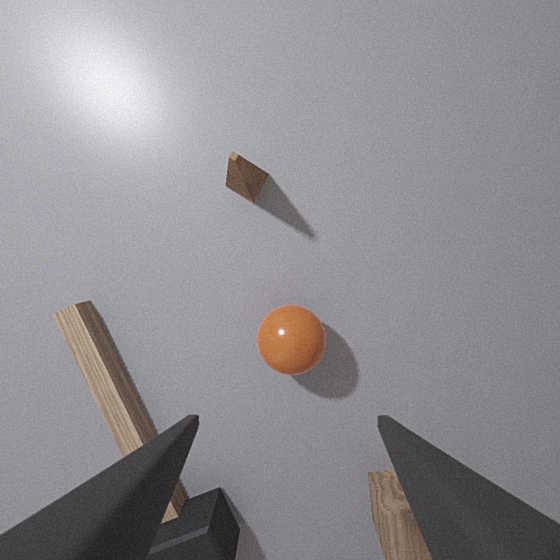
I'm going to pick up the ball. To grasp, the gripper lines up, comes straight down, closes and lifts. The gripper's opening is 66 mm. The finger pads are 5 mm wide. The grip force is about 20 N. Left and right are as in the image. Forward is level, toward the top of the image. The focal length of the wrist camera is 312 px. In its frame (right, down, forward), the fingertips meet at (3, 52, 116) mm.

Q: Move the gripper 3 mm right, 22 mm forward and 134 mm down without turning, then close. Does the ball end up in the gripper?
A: No.

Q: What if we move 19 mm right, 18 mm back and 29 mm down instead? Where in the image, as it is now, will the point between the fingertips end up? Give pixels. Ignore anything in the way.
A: (327, 423)

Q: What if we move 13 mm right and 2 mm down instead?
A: (322, 418)

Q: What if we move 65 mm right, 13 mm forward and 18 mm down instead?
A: (443, 369)

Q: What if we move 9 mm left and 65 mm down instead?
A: (272, 359)
